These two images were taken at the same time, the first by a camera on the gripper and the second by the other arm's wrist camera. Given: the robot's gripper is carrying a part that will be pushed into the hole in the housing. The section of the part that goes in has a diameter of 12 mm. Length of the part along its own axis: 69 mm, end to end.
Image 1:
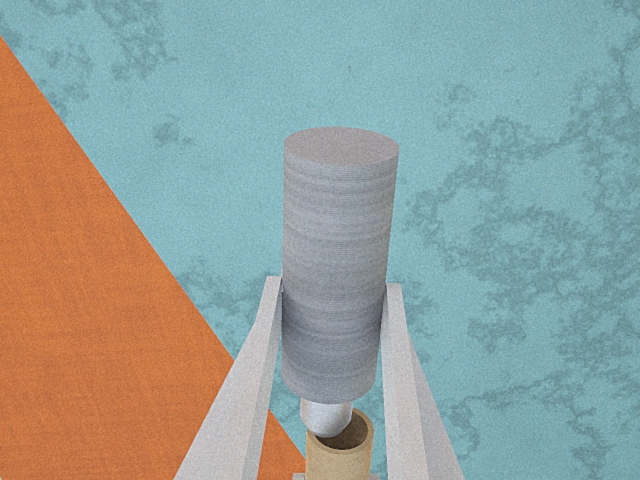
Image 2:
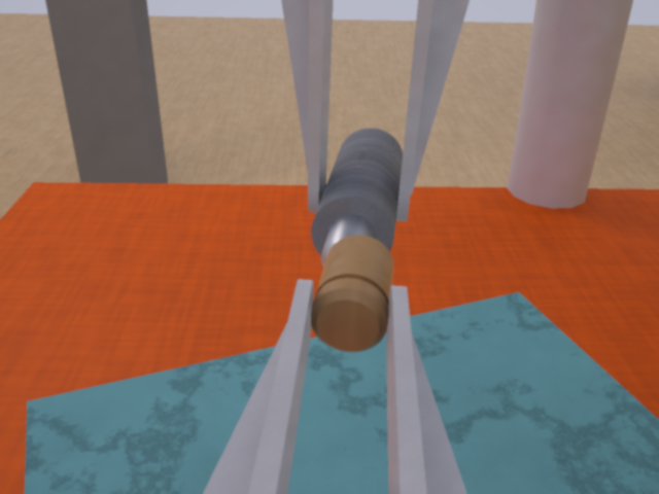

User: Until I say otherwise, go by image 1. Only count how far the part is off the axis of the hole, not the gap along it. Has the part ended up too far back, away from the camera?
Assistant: Yes
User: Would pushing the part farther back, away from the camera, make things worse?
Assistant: Yes
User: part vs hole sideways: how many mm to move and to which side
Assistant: 3.6 mm, right
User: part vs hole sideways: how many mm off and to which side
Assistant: 3.6 mm, left
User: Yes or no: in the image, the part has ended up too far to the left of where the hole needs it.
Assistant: Yes
